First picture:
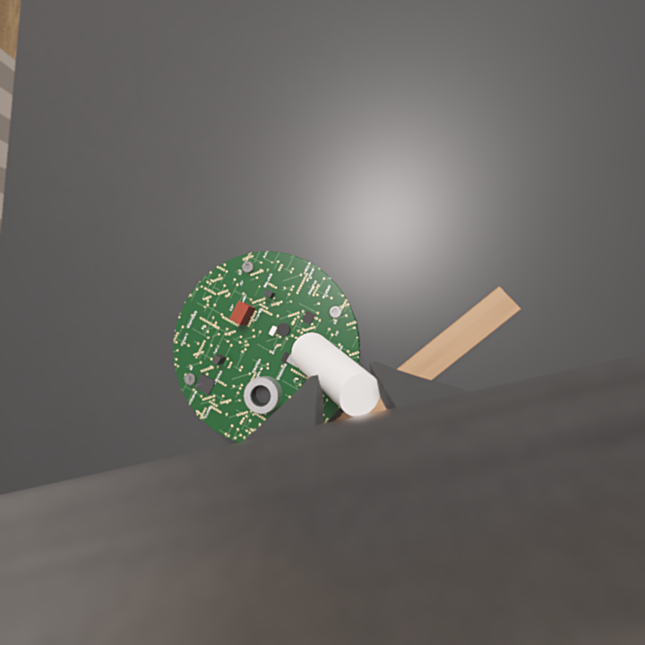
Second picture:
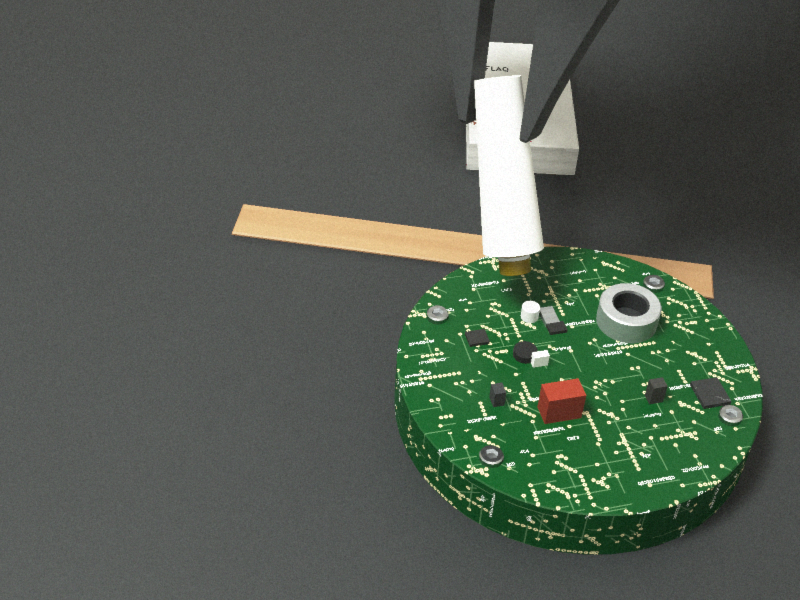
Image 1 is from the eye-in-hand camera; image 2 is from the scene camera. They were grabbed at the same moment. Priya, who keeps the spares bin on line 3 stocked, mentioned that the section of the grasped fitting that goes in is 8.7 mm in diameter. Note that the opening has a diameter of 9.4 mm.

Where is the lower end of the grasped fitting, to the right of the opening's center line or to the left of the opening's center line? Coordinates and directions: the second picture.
Left
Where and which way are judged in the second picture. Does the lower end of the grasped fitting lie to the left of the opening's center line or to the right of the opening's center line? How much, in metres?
Left, 0.0327 m
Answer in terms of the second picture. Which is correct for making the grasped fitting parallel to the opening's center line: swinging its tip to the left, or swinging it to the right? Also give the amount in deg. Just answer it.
Left, 15.1°
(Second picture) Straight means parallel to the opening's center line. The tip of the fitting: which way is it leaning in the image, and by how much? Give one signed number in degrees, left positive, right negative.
-15.1°
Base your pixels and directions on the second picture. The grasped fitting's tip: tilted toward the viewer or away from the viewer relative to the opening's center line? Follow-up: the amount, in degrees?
Toward, 28.1°
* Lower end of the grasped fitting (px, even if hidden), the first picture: [306, 348]
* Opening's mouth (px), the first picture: [260, 395]
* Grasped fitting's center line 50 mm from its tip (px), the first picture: [356, 391]
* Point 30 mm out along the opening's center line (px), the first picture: [231, 409]
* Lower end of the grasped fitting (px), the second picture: [515, 272]
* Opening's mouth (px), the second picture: [630, 303]
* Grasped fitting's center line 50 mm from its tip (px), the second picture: [498, 88]
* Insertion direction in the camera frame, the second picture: [-0.04, 0.72, 0.69]
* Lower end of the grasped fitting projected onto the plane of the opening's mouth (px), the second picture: [512, 292]
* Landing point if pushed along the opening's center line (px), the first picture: [310, 348]
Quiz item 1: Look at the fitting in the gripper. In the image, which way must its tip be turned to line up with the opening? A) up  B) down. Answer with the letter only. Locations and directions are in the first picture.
B
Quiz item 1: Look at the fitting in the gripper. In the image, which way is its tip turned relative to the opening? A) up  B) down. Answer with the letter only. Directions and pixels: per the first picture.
A
